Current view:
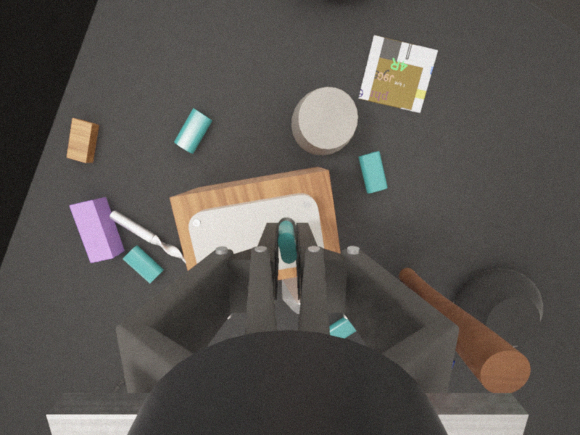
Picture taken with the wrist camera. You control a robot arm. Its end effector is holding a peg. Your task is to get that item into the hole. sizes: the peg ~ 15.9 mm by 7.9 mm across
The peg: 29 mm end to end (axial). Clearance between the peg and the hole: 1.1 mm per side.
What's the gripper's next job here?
It's lined up and straight, so guide it straight in.
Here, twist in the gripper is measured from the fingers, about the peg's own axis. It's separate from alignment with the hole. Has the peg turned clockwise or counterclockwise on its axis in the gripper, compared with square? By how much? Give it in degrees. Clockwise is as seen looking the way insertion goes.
counterclockwise, 10°
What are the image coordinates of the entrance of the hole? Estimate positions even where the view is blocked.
(287, 232)
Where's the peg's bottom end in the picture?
(287, 234)
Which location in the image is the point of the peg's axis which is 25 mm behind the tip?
(287, 246)
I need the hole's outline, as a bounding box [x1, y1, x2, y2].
[277, 217, 297, 247]
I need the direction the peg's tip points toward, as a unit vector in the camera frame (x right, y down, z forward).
[0.00, -0.20, 0.98]
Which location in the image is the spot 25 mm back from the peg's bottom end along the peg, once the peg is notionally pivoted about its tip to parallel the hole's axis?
(287, 246)
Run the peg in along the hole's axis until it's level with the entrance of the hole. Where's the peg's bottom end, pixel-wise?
(287, 234)
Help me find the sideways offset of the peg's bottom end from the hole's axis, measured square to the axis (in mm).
1 mm
